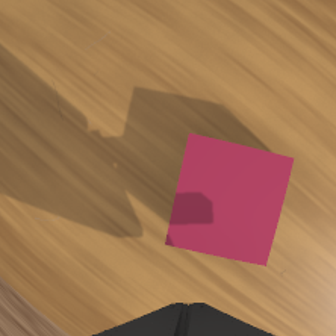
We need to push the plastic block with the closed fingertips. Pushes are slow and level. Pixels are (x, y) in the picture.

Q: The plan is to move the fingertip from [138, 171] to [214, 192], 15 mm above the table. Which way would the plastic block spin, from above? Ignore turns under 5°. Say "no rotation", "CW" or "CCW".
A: no rotation
